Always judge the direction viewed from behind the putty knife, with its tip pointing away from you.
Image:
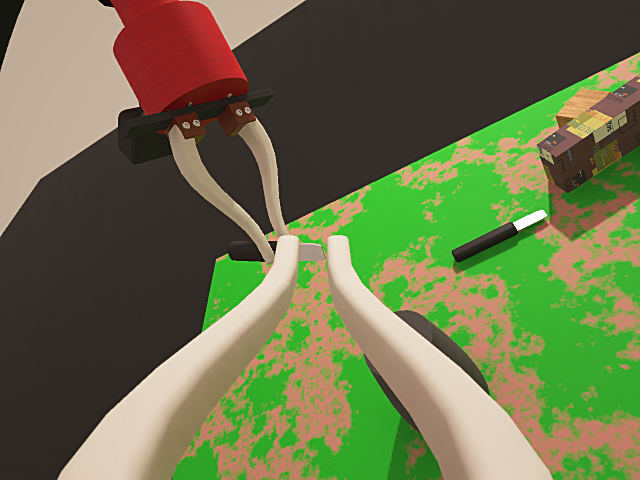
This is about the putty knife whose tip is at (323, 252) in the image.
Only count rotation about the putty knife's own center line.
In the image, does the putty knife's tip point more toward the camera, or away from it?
Toward
